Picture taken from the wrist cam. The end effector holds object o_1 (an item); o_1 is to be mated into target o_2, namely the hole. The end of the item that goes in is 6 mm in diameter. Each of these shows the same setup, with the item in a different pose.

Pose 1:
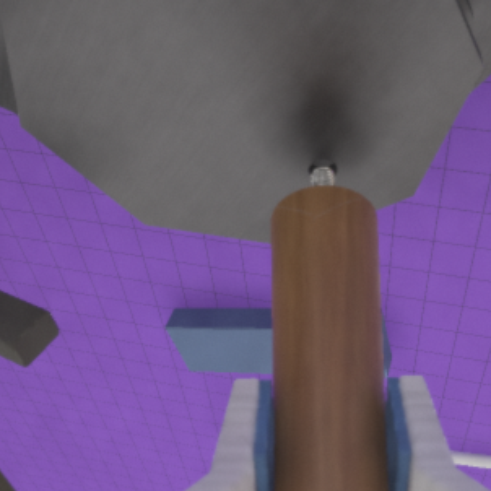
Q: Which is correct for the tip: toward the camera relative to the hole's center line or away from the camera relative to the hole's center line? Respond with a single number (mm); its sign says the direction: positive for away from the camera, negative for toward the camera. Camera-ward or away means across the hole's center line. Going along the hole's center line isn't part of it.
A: 0
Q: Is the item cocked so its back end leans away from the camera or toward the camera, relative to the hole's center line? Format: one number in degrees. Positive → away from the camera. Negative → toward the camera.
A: 0

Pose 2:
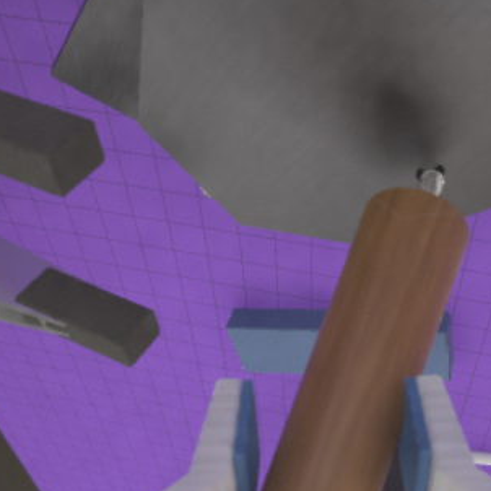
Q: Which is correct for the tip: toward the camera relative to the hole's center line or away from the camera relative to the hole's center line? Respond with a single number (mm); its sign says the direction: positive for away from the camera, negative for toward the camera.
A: -3

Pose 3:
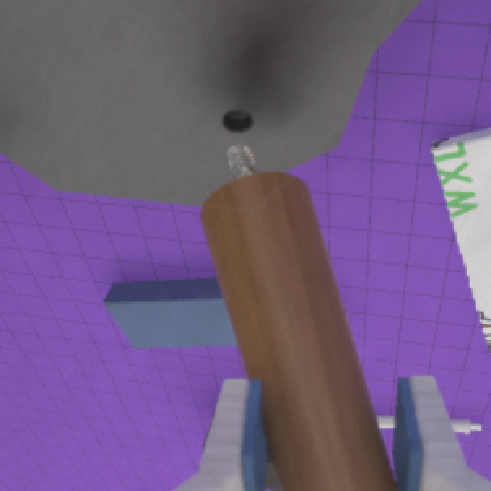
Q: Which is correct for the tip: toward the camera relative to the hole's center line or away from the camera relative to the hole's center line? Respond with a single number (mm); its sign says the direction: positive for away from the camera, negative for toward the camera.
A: 2
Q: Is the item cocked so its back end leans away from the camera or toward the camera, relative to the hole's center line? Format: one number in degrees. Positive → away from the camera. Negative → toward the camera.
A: 7

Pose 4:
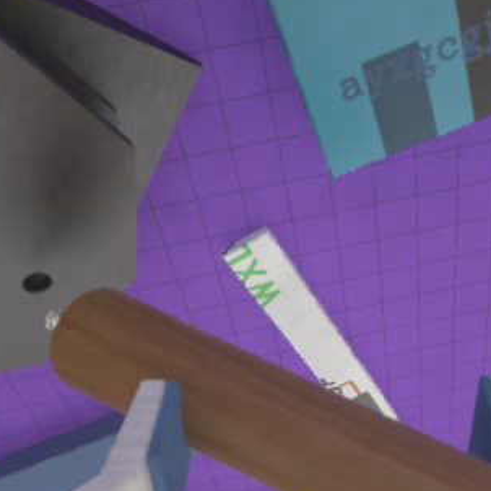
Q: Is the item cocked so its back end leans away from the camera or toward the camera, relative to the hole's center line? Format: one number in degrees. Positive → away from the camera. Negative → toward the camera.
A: -16

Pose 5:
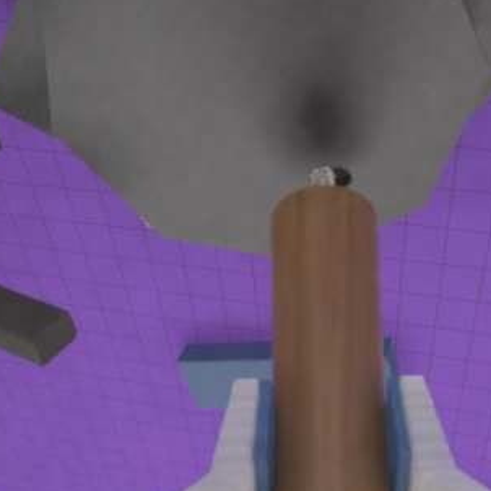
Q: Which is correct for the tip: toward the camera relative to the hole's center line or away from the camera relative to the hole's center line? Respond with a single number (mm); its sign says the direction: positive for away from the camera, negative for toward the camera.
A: -6
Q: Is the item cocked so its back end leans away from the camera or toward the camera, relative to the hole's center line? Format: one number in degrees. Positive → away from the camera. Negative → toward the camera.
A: 8

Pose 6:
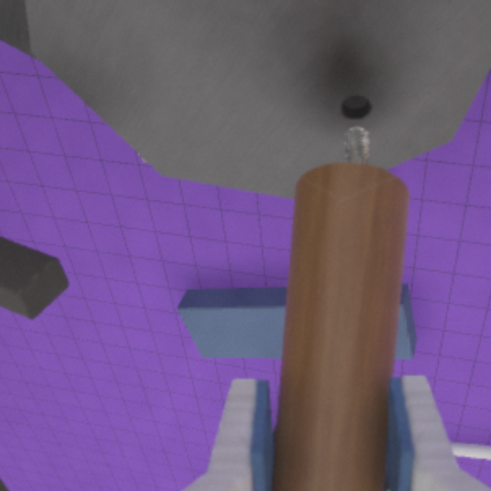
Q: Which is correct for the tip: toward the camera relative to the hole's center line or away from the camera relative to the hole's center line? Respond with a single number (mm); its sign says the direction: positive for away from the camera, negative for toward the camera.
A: 1
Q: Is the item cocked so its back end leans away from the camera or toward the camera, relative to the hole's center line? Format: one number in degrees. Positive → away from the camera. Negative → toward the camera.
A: 15

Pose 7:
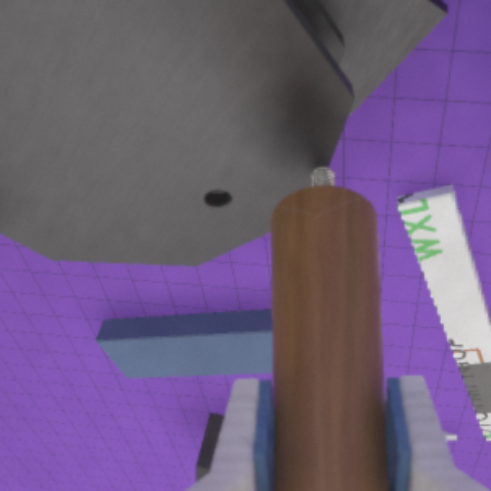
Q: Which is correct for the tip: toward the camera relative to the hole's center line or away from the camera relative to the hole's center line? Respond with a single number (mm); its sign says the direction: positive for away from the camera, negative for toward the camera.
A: -7
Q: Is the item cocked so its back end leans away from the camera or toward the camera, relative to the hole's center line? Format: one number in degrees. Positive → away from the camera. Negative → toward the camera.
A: -4

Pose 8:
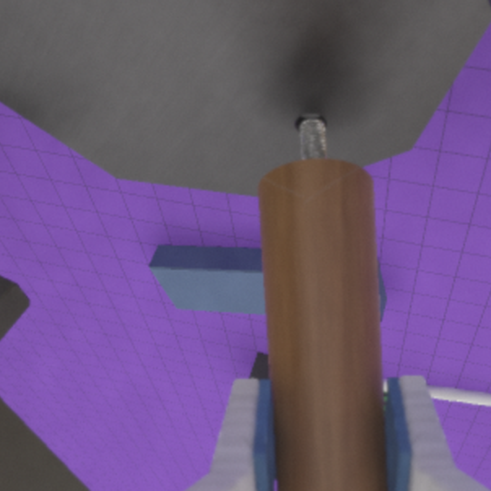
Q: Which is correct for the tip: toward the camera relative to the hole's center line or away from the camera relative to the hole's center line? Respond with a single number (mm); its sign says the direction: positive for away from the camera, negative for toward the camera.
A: 0
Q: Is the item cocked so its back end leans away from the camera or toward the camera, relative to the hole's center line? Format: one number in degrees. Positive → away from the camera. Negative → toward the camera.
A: 5
